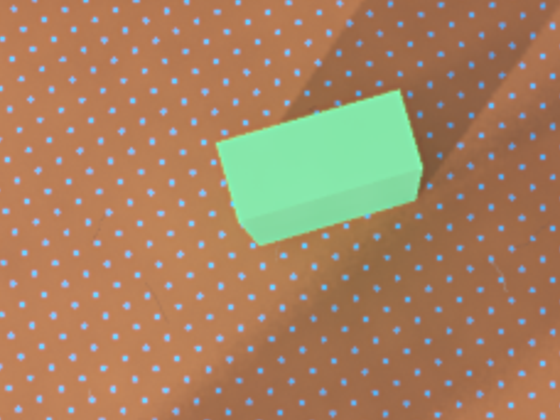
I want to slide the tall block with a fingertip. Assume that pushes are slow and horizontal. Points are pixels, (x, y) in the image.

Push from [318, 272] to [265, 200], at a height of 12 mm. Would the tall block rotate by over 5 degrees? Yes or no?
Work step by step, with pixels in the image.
In the image, it goes mostly up.
The center of mass is at [323, 174]. Projected to the push's height, it's at [326, 185].
The push's line passes left of the center of mass.
Pushing up, left of the center of mass, turns it clockwise.
Answer: Yes
